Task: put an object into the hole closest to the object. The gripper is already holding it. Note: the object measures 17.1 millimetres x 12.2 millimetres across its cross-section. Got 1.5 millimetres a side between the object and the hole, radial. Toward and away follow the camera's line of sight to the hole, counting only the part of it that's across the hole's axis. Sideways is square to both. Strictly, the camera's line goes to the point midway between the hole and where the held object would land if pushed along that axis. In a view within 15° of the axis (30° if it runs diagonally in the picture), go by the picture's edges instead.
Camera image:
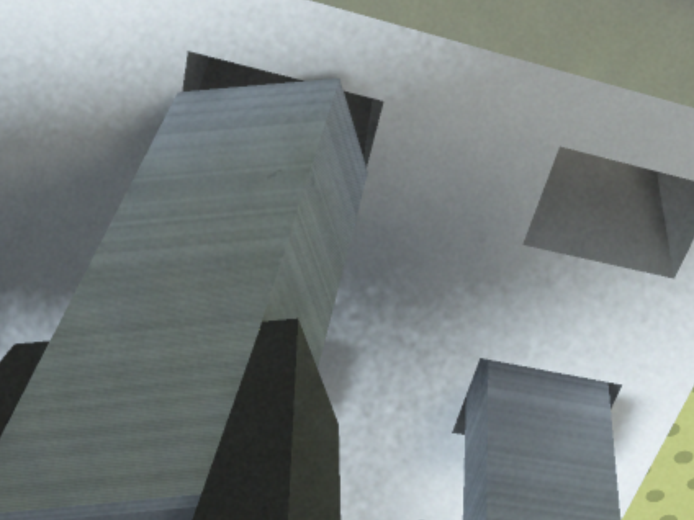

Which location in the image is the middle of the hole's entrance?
[277, 133]

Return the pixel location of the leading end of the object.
[277, 130]

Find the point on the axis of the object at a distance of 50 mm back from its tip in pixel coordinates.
[148, 475]

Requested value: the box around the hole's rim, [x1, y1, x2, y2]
[171, 50, 384, 207]

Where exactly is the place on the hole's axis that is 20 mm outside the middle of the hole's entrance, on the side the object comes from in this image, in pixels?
[249, 246]

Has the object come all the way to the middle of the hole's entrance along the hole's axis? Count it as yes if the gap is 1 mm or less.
yes

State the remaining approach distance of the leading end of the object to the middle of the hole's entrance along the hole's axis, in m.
0.0007 m

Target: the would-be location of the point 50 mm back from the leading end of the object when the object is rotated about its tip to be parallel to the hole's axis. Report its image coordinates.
[190, 481]

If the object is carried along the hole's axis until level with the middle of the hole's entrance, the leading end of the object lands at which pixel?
[277, 127]

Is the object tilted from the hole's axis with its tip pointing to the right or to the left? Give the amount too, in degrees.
right, 4 degrees

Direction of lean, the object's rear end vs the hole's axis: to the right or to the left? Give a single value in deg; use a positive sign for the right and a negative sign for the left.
-4

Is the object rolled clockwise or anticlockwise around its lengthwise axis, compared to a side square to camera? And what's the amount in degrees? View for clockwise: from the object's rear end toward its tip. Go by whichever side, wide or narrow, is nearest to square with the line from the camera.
anticlockwise, 32 degrees

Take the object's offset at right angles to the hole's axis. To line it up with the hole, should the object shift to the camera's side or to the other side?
the other side

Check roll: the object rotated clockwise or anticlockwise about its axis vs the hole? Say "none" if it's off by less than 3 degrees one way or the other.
anticlockwise
